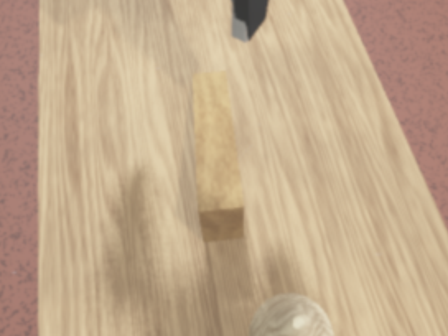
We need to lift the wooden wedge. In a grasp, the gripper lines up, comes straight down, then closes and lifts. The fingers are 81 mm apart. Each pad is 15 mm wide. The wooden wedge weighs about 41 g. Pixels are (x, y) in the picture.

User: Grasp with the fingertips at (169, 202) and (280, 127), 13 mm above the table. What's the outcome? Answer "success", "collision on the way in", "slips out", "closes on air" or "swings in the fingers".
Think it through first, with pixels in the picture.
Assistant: Way in: clear.
The fingers overlap it by 27 mm from their tips.
Width at the pads: 33 mm
Once gripped, the pads press on it head-on.
Weight: about 41 g
Center of mass: (216, 162), 4 mm horizontally from the middle of where it's gripped
The pads can hold that.
Answer: success
